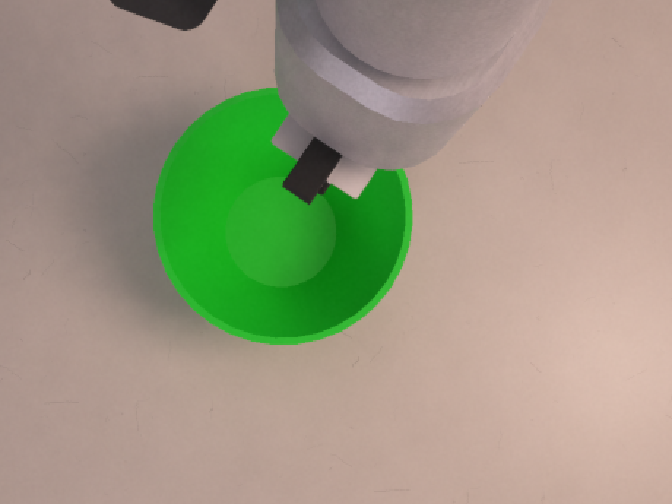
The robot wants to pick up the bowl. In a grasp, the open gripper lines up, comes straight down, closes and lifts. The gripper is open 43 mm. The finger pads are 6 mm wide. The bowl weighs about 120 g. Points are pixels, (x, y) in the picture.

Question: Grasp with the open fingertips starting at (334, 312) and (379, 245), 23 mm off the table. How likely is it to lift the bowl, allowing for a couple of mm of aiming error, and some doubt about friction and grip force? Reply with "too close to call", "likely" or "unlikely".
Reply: unlikely
